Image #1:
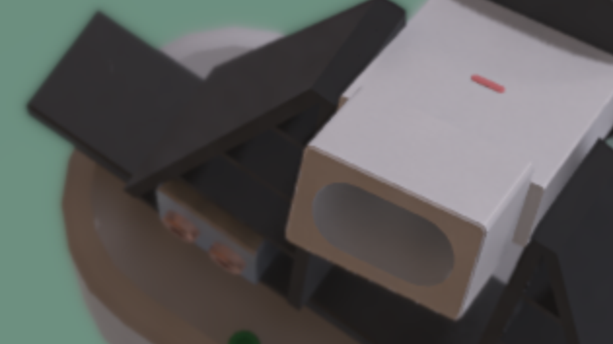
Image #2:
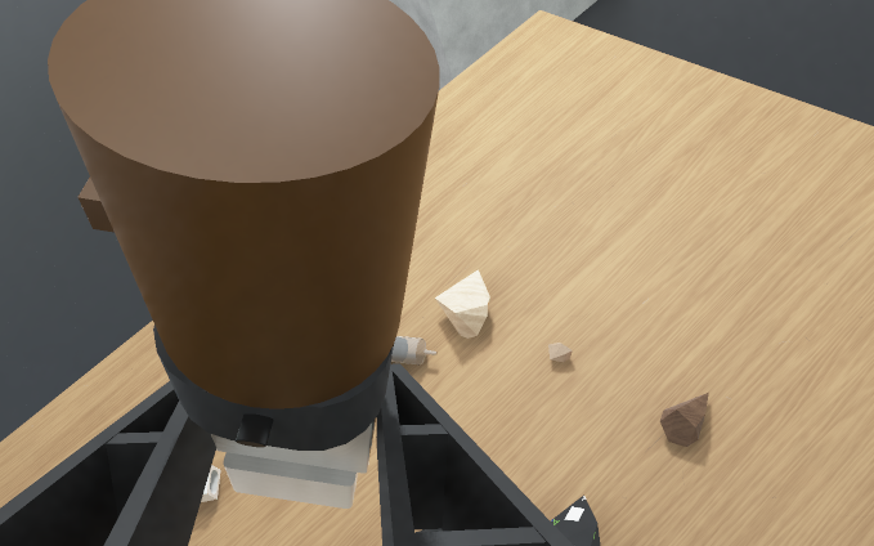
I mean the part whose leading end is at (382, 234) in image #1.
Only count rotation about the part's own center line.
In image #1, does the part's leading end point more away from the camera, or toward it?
toward
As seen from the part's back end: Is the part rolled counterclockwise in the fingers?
no
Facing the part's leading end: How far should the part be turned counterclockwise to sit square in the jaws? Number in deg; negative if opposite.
-10
